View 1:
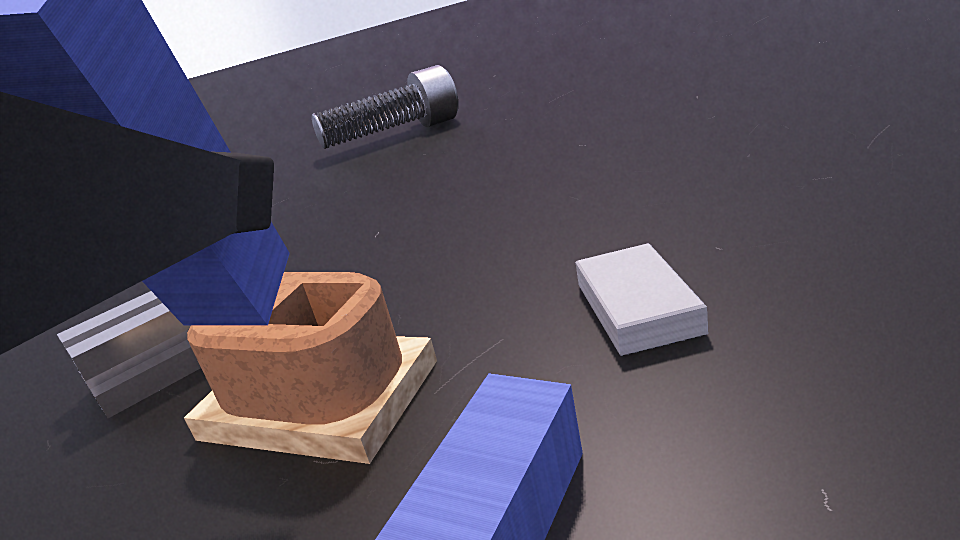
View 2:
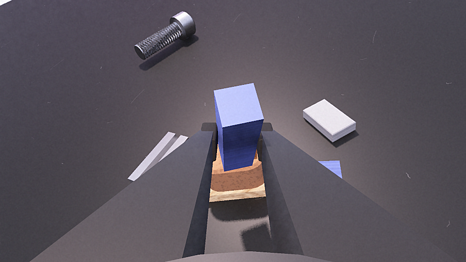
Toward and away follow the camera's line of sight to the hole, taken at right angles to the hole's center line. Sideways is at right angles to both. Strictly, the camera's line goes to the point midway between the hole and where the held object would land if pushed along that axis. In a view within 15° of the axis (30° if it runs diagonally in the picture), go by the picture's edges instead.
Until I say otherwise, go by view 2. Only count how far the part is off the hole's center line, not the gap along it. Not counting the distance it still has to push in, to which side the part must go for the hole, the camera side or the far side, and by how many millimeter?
To the far side, 14.1 mm.
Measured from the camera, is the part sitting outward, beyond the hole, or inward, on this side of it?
Inward
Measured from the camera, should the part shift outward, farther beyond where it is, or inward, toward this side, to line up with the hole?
Outward
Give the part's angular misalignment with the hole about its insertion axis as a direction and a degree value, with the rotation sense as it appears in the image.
anticlockwise 12 deg
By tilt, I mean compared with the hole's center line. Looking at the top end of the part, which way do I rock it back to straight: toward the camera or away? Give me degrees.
Away from the camera, 26°
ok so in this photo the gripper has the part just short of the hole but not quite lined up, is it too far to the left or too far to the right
too far to the left
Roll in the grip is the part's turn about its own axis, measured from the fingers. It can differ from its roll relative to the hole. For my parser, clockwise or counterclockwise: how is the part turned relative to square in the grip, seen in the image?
counterclockwise
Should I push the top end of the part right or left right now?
Left
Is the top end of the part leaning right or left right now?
Right
